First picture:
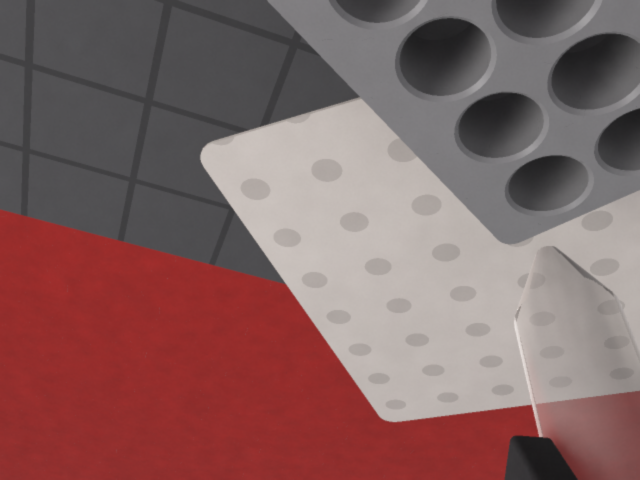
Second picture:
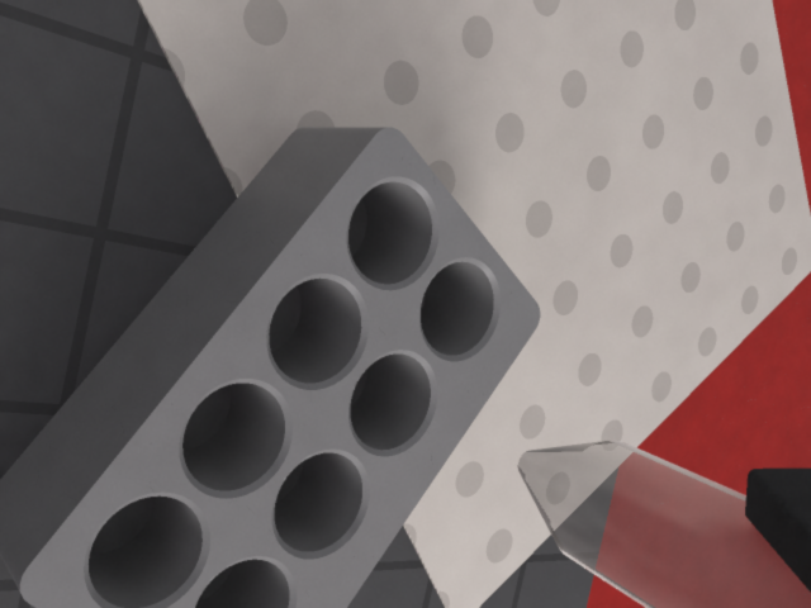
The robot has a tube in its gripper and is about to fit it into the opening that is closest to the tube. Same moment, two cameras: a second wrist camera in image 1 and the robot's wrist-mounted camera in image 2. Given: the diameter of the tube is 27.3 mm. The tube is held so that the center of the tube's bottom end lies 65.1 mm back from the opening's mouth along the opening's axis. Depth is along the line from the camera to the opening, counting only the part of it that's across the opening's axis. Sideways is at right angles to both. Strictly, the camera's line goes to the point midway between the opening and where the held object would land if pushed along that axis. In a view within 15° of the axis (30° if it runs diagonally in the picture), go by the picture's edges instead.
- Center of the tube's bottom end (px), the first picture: [547, 254]
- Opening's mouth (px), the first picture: [501, 129]
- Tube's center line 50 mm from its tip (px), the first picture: [591, 398]
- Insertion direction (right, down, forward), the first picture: [0.06, -0.74, 0.67]
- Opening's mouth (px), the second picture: [394, 403]
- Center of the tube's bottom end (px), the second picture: [529, 463]
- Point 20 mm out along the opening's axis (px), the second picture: [435, 421]
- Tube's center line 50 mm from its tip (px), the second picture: [693, 551]
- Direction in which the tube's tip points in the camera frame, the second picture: [-0.49, -0.16, 0.86]
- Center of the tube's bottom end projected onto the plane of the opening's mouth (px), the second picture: [376, 395]
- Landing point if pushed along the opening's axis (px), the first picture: [517, 115]
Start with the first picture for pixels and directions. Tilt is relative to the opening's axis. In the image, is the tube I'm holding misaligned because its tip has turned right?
No
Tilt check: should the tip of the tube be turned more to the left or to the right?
right
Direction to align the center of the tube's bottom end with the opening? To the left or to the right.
Left
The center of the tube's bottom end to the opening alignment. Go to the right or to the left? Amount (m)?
Left, 0.0063 m
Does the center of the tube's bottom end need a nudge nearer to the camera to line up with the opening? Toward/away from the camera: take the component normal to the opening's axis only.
No
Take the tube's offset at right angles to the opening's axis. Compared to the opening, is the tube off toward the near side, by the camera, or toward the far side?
Toward the near side, 4.7 mm.
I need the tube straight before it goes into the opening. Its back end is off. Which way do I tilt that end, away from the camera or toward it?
Away from the camera.
